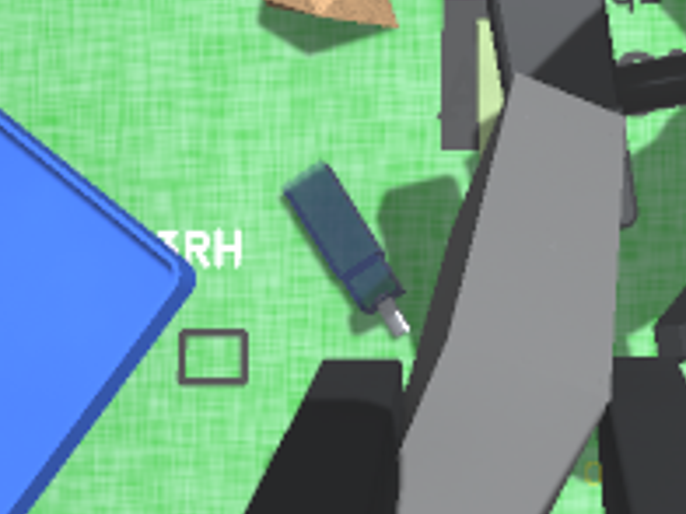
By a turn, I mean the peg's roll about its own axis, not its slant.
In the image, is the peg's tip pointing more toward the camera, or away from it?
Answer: Away

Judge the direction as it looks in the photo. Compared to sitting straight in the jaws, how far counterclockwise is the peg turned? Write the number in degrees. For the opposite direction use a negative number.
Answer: -21

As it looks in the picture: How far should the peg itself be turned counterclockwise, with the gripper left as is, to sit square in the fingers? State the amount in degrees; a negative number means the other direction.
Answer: 21
